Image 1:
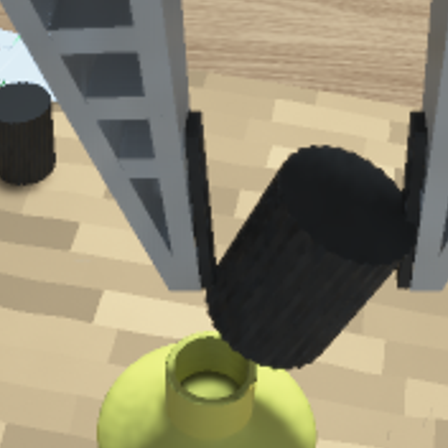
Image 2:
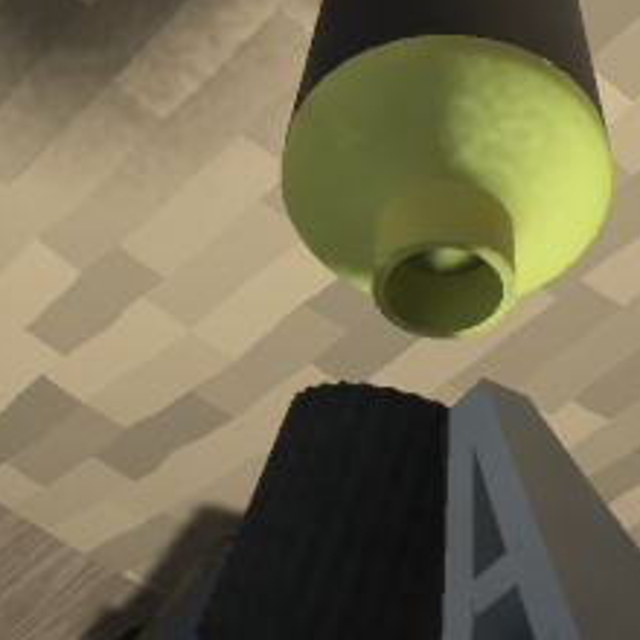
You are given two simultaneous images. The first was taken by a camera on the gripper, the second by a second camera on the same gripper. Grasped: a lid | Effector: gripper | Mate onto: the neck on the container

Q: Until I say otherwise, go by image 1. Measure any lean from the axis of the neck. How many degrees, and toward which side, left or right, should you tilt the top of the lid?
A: 19 degrees, left
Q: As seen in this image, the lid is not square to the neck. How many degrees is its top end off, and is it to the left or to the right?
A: 19 degrees, to the right
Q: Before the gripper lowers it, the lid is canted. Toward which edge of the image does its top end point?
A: Right
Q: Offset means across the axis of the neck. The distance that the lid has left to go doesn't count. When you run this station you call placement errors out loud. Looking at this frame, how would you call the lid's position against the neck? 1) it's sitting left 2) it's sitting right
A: 2
